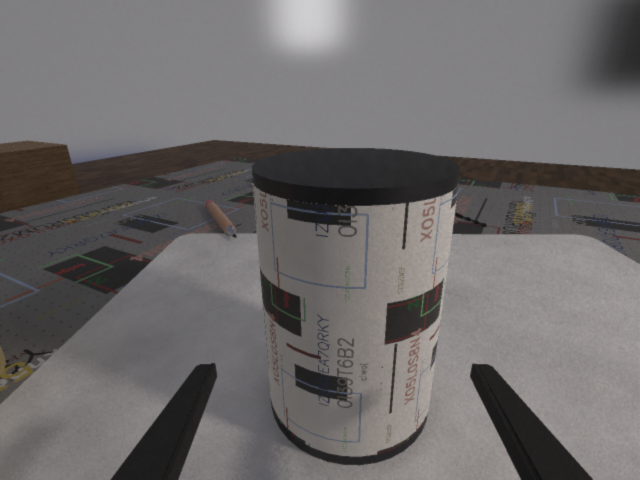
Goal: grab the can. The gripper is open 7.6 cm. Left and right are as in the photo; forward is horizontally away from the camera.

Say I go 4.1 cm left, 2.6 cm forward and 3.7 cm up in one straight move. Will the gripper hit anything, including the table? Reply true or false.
true
